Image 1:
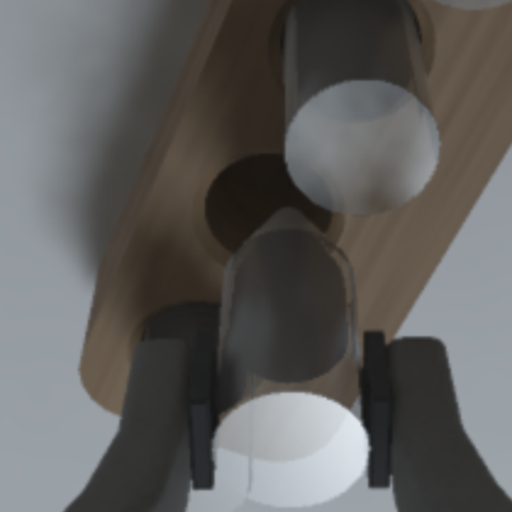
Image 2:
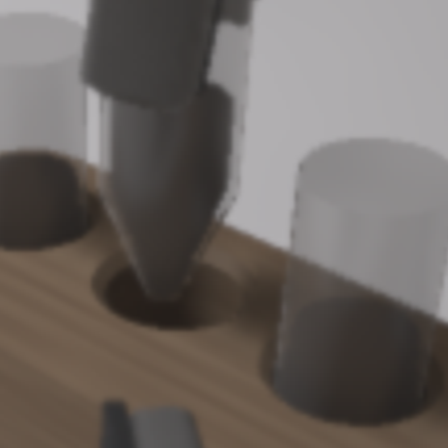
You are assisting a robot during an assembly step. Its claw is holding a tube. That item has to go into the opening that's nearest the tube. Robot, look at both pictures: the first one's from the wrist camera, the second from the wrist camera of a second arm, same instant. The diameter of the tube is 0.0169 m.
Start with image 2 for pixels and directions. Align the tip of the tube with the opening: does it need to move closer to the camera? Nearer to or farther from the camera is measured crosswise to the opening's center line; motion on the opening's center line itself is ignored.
No

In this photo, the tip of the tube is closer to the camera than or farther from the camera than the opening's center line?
Closer

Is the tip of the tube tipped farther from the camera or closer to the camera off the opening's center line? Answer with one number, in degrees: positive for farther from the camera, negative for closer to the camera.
0

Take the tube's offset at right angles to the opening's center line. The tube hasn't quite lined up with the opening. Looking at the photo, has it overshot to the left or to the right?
It has overshot to the left.

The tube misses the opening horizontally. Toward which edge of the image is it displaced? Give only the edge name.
left

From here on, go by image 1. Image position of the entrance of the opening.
[268, 216]

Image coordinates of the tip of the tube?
[288, 220]

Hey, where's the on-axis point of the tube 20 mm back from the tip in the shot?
[289, 306]

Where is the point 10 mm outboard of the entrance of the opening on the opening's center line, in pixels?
[268, 257]

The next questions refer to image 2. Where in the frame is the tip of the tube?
[163, 292]

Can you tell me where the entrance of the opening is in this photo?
[173, 283]

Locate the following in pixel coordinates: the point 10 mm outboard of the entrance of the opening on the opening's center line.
[177, 215]

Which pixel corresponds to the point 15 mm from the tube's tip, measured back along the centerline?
[168, 188]

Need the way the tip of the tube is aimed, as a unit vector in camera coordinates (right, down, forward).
[0.05, 0.80, 0.60]

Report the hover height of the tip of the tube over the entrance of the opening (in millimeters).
0.1

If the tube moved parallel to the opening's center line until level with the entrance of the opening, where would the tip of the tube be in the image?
[163, 293]

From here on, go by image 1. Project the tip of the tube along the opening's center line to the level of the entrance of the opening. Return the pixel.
[288, 219]
